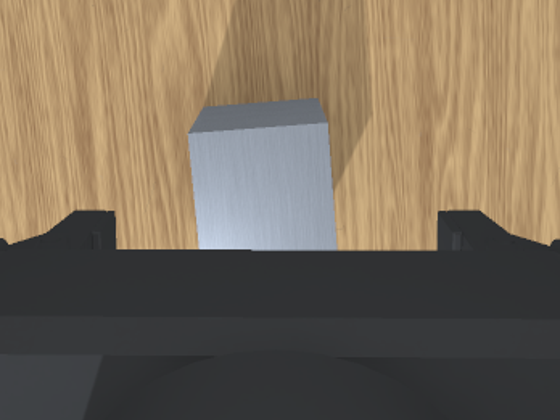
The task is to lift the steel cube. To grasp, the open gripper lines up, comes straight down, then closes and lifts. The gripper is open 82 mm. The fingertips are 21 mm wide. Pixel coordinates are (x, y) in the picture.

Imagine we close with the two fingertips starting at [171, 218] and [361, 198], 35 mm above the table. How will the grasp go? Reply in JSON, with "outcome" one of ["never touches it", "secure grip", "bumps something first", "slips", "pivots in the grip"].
{"outcome": "secure grip"}
